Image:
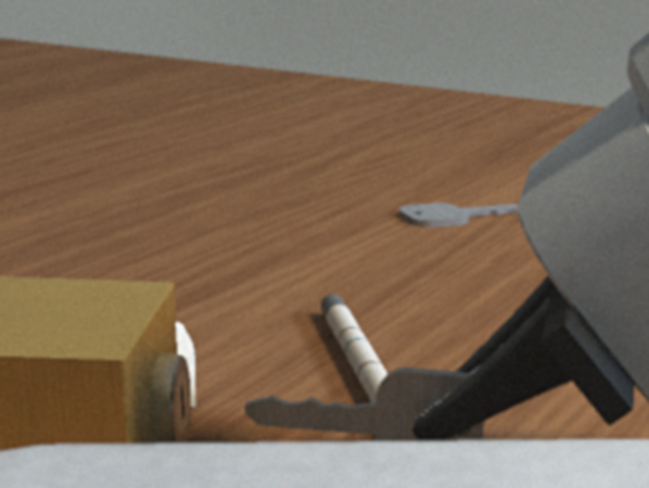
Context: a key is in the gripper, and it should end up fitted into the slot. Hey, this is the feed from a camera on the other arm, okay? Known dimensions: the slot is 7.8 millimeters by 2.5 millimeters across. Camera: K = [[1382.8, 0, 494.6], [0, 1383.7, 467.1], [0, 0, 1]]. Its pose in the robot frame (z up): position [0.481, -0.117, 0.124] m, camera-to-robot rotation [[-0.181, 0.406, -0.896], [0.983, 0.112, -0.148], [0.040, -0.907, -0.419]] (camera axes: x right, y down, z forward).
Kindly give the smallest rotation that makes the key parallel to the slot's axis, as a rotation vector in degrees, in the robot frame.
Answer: [0, 0, 6]
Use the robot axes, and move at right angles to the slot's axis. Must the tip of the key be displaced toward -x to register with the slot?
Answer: No
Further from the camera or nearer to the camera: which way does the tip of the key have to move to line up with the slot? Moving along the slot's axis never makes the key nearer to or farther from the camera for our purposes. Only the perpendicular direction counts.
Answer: Nearer
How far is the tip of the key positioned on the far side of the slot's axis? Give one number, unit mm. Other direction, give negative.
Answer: 7.0
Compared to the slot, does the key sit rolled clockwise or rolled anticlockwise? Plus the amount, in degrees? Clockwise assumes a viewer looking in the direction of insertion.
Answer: 1° clockwise
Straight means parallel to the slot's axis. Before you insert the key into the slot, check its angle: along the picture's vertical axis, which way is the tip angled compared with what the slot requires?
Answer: Up
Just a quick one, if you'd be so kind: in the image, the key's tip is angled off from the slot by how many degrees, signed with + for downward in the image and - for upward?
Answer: -3°
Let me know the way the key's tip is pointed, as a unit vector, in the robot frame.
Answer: [0.09, -1.00, 0.01]
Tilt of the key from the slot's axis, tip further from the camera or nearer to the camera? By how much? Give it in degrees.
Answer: 5° further
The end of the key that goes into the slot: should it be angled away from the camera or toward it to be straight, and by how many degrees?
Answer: Toward the camera, 5°
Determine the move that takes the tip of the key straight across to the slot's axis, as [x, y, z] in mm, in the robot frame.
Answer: [6.1, 1.2, 3.4]
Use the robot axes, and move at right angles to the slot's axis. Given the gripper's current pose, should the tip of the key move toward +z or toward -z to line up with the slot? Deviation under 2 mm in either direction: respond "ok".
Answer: +z
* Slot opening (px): [182, 402]
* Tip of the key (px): [246, 407]
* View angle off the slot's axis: 79°
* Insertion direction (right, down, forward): [-1.00, -0.03, -0.03]
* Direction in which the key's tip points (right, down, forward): [-0.99, -0.08, 0.07]
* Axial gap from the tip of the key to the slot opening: 12.5 mm
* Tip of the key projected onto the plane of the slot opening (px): [188, 405]
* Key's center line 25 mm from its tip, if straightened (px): [360, 411]
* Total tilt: 6°
